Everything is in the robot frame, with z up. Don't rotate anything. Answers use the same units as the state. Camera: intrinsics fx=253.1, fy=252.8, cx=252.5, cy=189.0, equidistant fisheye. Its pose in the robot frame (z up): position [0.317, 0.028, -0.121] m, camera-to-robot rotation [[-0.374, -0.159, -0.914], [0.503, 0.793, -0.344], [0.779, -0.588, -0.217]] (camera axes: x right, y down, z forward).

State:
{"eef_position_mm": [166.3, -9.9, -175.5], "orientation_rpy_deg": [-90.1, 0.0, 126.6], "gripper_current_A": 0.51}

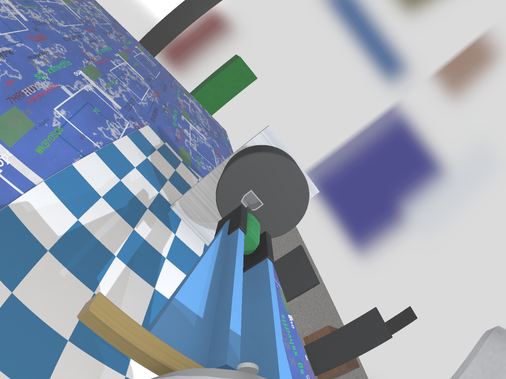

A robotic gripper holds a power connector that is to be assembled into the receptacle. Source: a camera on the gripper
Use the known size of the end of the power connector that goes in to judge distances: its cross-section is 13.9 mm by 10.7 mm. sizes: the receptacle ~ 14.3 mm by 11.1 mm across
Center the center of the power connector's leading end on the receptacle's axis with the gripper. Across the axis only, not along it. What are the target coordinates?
[166.3, -9.9, -173.3]
